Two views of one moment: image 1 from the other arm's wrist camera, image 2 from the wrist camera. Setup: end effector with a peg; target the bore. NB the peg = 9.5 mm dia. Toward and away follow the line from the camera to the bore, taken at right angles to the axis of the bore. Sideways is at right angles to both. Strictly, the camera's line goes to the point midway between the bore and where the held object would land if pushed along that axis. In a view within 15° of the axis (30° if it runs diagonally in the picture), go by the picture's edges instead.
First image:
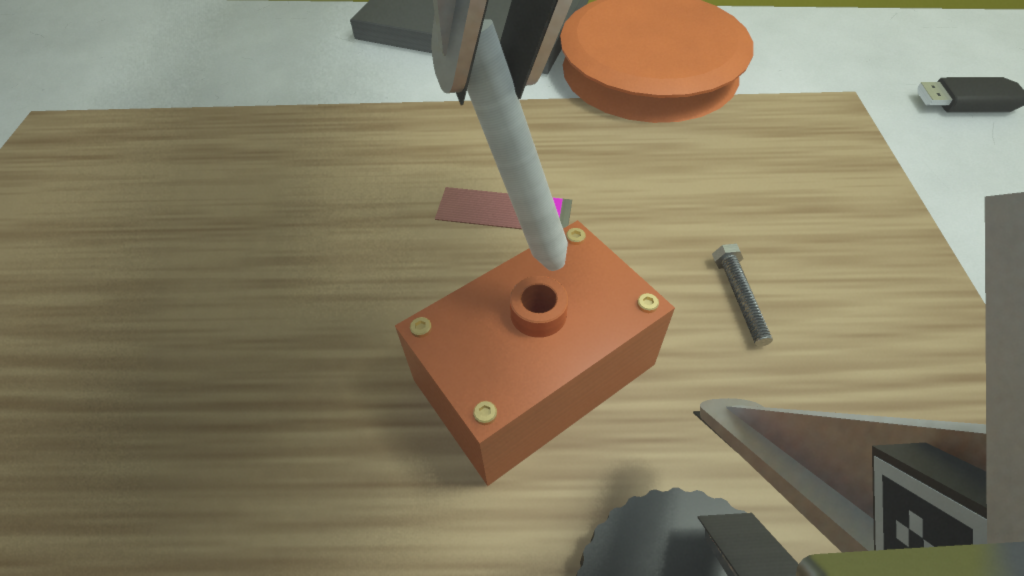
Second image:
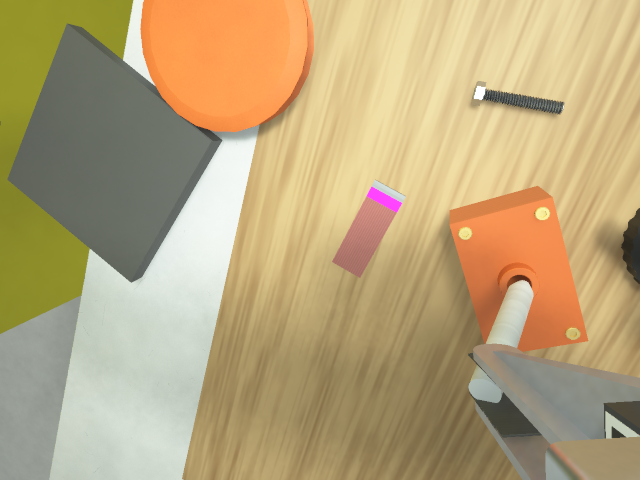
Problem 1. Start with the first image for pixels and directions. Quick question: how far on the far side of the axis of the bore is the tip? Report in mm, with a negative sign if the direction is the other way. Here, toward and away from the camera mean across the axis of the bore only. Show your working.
The first image: tip at (555, 264), bore at (538, 297)
The second image: tip at (523, 285), bore at (519, 285)
Let g be the gap along the axis, d the offset away from the first image's camera, and s the offset to the right in the first image
s ≈ 4.1 mm
In the first image it looks 8.9 mm out along the axis: 0.58 g + 0.81 d - 0.02 s = 8.9
In the second image it looks 0.3 mm out along the axis: 0.38 g - 0.67 d - 0.64 s = 0.3
Solving: g = 12.0 mm, d = 2.5 mm
=> +2.5

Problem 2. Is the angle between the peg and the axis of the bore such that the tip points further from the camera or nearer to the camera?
nearer
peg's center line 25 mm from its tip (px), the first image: (526, 184)
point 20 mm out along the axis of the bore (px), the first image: (539, 250)
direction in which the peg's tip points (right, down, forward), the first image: [0.32, 0.72, 0.62]
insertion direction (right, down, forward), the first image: [0.03, 0.60, 0.80]
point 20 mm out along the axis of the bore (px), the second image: (527, 304)
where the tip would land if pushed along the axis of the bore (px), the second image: (518, 275)
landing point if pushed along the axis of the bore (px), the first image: (554, 291)
